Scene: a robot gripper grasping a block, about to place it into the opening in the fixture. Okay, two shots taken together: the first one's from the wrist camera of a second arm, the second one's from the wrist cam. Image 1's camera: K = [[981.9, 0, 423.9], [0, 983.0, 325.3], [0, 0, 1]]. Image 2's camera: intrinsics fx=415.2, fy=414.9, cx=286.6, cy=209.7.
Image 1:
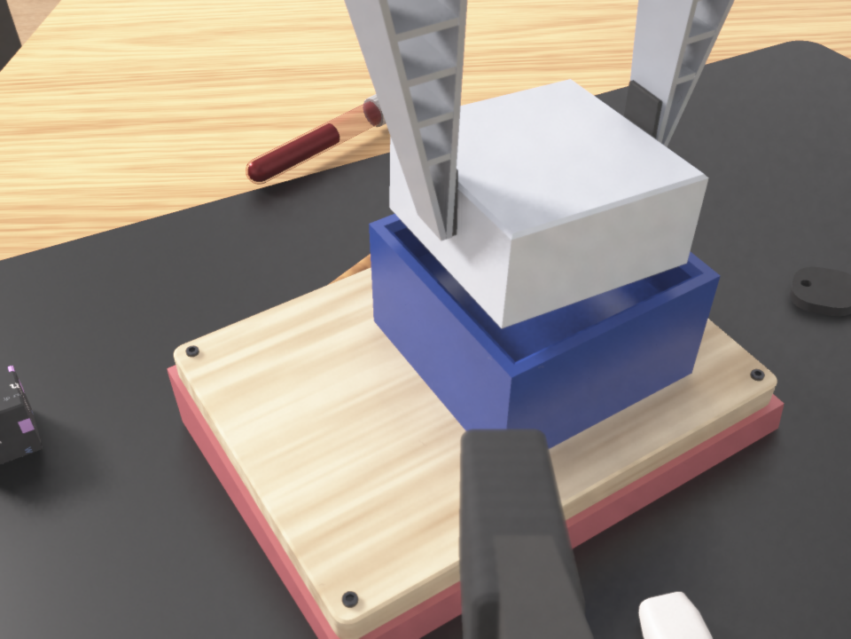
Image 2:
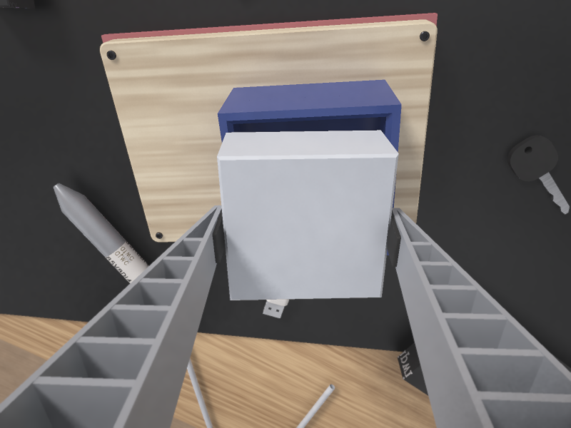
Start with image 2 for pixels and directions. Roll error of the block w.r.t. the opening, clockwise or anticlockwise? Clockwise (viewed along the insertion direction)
clockwise
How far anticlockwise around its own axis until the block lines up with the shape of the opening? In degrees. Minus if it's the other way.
3
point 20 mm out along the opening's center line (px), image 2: (311,215)
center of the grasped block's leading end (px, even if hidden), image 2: (302,199)
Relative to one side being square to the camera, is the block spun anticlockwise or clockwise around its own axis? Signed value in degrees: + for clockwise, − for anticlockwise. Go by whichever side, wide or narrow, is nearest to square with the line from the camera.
7
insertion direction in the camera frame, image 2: [0.05, -0.51, 0.86]
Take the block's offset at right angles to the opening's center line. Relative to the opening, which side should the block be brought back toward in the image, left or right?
Right
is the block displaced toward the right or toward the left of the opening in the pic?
toward the left
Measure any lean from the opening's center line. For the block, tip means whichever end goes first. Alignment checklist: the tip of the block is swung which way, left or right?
left
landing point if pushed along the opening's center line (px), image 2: (303,192)
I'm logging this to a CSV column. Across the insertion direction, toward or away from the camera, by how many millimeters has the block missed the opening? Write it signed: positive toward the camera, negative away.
-1.0
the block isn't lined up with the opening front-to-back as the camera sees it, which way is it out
back, away from the camera
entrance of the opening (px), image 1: (539,249)
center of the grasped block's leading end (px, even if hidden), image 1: (533,237)
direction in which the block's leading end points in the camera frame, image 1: [-0.03, 0.76, 0.65]
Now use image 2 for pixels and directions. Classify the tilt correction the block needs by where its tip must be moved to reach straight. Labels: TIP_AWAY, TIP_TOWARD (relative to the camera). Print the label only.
TIP_TOWARD
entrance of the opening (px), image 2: (311,190)
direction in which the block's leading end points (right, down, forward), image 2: [-0.02, -0.46, 0.89]
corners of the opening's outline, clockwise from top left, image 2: (232,125), (387,118), (379,246), (249,249)
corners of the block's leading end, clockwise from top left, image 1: (394,211), (558,164), (681,264), (502,328)
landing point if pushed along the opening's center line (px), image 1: (531,255)
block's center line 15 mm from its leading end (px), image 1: (539,190)
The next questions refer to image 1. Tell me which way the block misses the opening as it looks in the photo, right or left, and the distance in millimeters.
Left, 2.0 millimeters
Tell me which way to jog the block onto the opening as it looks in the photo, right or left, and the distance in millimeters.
Right, 2.0 millimeters
